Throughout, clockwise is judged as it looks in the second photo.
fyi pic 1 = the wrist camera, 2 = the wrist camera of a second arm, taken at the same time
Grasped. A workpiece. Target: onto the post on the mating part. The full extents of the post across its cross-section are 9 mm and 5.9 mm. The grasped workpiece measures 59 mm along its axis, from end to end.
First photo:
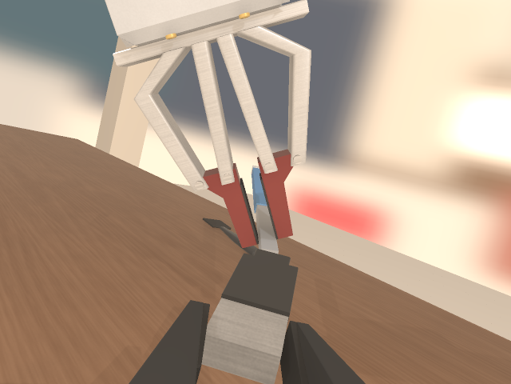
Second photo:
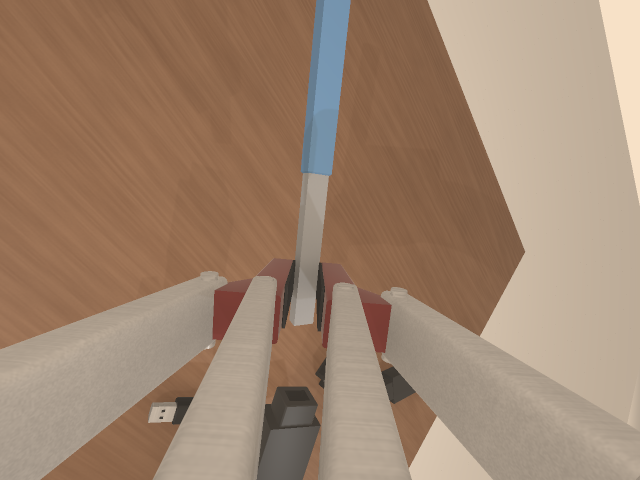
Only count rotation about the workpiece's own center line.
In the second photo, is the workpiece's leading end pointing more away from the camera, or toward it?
toward

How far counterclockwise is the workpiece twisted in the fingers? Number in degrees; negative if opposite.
-5
